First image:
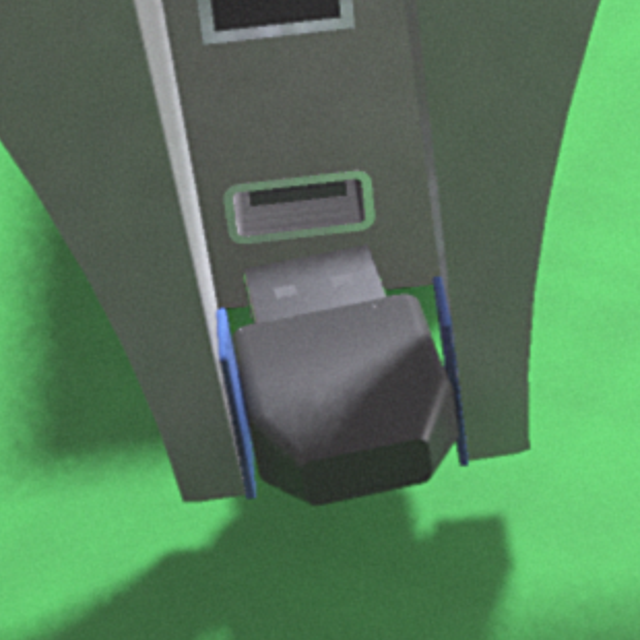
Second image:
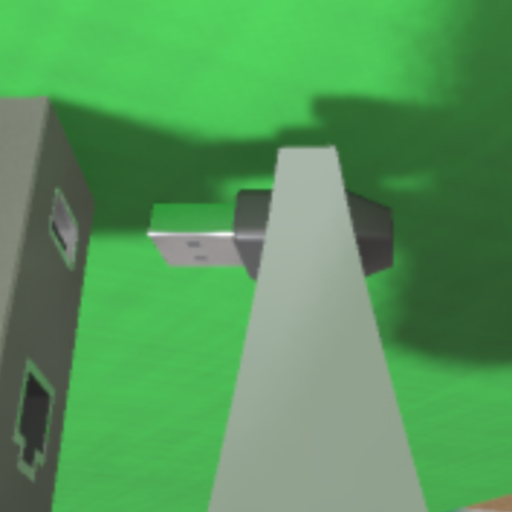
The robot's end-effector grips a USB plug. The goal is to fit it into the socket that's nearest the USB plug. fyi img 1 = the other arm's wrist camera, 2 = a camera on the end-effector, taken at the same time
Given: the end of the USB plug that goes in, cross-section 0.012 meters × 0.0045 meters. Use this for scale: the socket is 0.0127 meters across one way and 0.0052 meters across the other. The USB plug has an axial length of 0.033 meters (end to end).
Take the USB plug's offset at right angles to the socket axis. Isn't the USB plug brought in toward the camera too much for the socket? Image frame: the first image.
Yes

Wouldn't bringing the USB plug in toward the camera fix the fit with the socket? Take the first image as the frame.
No

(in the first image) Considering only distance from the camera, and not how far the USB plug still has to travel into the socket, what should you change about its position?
Move it farther from the camera

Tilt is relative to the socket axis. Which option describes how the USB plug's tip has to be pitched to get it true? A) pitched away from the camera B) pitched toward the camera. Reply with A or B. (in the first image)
B

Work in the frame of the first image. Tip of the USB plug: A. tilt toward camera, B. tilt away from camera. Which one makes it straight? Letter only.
A

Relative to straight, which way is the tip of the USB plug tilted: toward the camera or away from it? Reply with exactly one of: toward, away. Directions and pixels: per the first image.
away

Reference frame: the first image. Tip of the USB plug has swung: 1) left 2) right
1

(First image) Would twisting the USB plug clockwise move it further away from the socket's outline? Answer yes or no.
No

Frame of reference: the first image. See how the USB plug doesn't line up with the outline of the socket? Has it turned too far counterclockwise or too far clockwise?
counterclockwise
